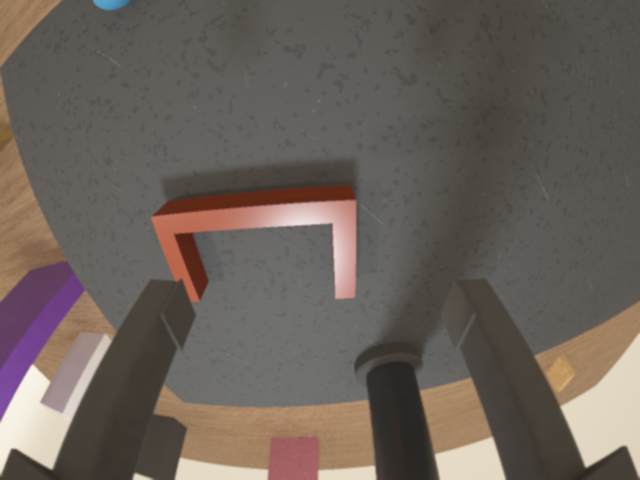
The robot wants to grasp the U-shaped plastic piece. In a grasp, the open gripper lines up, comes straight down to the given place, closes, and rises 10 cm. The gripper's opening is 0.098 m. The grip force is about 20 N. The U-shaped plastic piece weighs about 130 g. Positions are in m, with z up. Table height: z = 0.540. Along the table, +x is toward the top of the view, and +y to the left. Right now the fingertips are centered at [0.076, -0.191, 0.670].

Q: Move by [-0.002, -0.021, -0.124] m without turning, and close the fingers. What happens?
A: A finger hits the U-shaped plastic piece on the way in.

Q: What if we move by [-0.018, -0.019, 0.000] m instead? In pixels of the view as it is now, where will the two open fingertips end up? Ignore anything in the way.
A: [245, 332] and [472, 324]

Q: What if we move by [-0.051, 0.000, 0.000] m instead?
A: [221, 370] and [415, 369]
